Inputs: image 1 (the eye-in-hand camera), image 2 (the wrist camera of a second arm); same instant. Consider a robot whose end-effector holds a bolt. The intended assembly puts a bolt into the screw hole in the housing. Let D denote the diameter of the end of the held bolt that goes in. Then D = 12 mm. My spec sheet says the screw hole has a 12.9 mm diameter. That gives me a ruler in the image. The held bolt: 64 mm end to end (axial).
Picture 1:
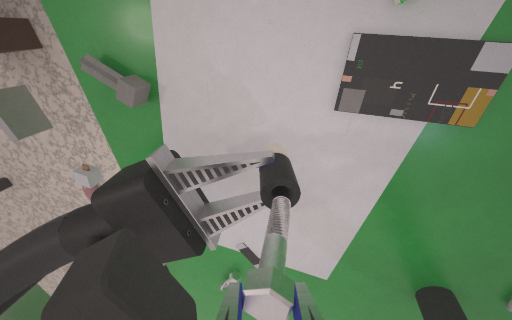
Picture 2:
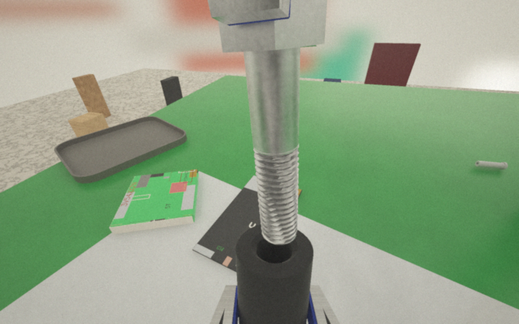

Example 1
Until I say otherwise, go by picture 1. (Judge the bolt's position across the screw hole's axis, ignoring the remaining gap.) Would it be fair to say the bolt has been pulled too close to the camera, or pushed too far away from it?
pushed
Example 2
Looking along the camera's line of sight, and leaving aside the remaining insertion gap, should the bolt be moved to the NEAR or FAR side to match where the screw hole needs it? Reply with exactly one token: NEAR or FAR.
NEAR
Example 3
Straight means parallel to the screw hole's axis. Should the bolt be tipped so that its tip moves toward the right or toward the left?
Its tip should move toward the left.
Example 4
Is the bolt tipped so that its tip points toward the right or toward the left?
Its tip points toward the right.
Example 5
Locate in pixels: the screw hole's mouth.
(280, 195)
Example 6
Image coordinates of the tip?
(281, 203)
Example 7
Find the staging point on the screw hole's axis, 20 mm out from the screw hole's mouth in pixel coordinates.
(284, 215)
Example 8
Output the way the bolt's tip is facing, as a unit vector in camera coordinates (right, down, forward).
[0.20, -0.43, 0.88]
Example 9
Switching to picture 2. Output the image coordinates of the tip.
(279, 231)
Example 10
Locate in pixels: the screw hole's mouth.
(274, 245)
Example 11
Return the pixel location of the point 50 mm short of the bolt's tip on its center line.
(272, 69)
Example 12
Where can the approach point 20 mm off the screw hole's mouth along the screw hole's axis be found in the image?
(275, 193)
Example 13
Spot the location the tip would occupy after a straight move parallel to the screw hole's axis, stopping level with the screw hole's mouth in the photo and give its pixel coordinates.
(278, 246)
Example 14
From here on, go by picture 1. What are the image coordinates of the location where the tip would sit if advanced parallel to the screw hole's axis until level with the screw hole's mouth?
(280, 197)
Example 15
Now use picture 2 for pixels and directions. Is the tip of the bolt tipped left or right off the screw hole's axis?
right
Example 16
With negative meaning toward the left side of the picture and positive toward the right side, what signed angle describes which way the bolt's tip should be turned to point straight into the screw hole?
-3°
